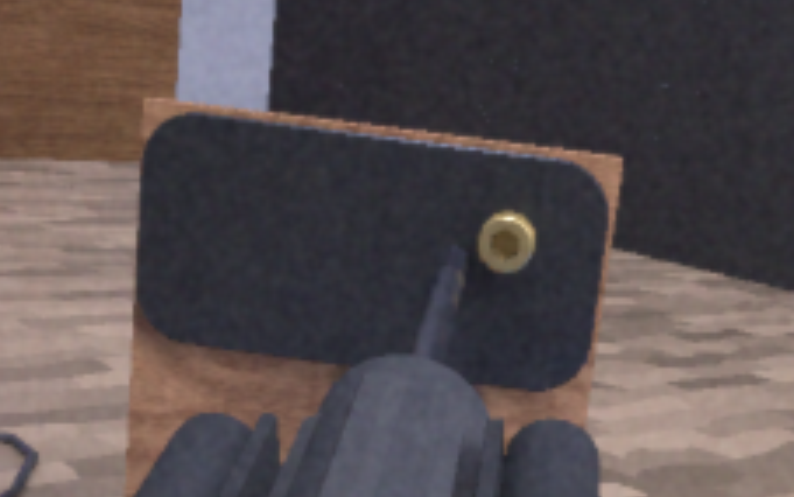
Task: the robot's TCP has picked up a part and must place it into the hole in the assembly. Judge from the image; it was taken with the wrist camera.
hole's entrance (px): [504, 245]
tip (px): [453, 259]
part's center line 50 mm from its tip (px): [416, 394]
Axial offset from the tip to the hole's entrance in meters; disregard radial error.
Can't tell exactly from nearly end-on: roughly 0.0000 to 0.0140 m. A look from the side would settle it.
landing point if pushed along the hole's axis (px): [461, 249]
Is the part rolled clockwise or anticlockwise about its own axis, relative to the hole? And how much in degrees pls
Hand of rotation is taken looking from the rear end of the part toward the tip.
Unclear from this view: somewhere between 1 deg anticlockwise and 28 deg anticlockwise. I'd look again from closer, or from another side.
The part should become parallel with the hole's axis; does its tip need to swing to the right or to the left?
right
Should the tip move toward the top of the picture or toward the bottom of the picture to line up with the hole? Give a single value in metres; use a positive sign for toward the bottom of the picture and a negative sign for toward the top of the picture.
-0.0007
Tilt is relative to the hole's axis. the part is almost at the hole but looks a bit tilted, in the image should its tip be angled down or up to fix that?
its tip should be angled down.
